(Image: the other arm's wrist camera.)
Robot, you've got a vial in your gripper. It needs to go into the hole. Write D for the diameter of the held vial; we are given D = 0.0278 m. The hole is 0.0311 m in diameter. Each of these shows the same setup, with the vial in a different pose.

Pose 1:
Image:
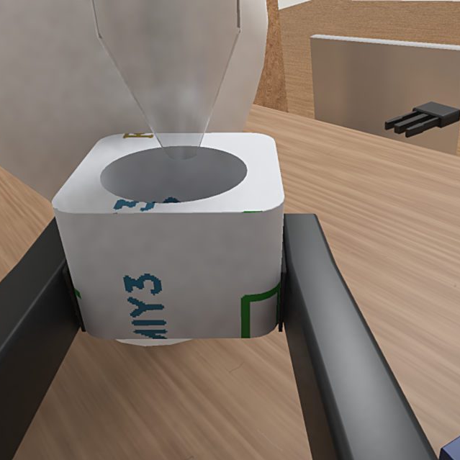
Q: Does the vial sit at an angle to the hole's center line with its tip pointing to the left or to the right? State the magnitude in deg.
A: right, 1°

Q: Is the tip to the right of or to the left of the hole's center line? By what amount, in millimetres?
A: right, 2 mm
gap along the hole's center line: 1 mm

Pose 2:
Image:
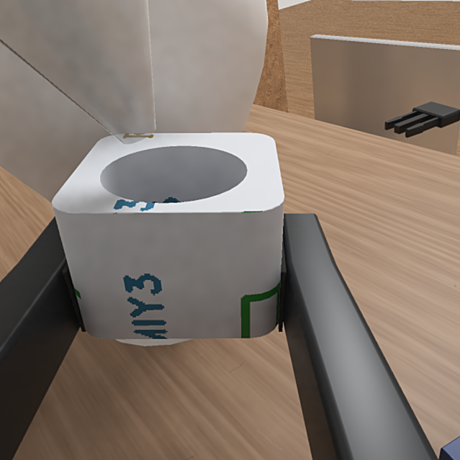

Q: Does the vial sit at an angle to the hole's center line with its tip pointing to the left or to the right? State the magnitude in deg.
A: right, 20°

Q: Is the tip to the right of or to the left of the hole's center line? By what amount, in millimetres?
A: left, 6 mm
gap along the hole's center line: 9 mm

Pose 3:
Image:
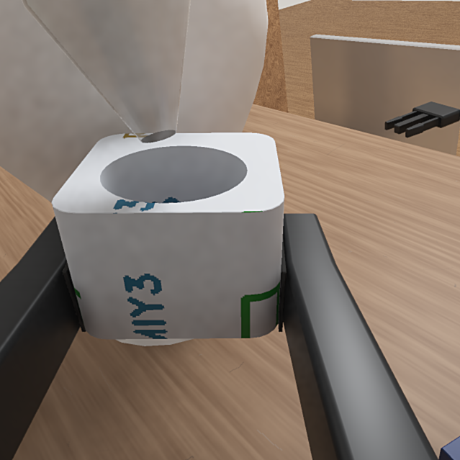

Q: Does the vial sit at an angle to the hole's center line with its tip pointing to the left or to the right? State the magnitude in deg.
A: right, 11°

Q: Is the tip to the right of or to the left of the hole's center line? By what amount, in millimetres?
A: left, 3 mm
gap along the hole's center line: 10 mm

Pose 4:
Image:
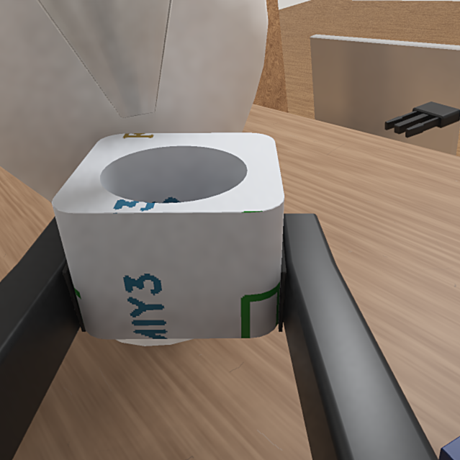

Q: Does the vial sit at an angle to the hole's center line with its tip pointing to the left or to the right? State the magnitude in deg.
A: right, 7°

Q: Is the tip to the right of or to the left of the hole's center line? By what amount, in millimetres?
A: left, 6 mm
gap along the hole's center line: 12 mm

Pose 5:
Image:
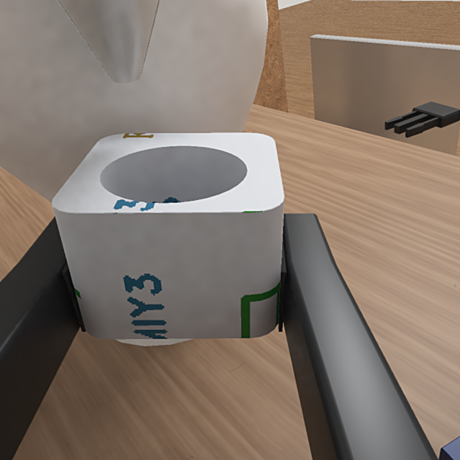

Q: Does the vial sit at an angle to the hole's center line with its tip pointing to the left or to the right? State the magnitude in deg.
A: right, 2°

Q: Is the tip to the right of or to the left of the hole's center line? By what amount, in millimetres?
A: left, 8 mm
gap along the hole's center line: 15 mm

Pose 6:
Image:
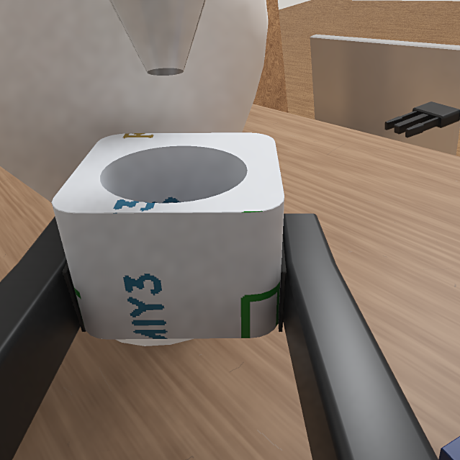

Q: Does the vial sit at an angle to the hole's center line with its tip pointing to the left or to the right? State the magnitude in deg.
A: 0°

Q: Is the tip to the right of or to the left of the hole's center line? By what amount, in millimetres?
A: 0 mm
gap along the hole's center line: 20 mm

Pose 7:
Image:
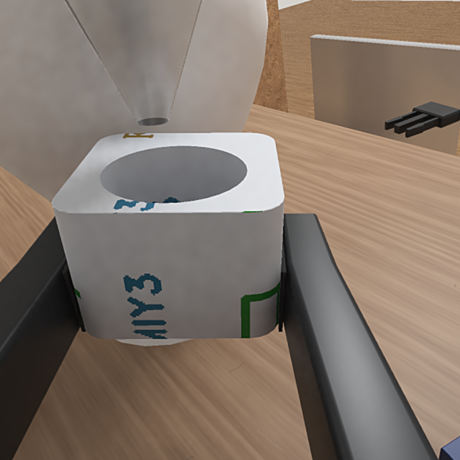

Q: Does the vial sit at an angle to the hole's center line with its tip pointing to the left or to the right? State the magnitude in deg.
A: right, 1°

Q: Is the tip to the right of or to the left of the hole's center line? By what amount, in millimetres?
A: left, 4 mm
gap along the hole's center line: 8 mm

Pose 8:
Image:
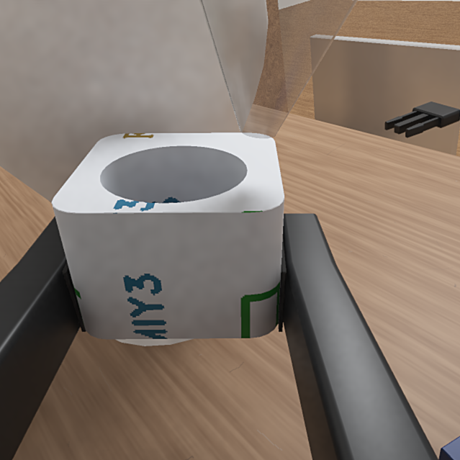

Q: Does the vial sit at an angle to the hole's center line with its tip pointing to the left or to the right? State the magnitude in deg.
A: left, 6°

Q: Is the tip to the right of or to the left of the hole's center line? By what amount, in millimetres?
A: right, 17 mm
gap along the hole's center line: 10 mm
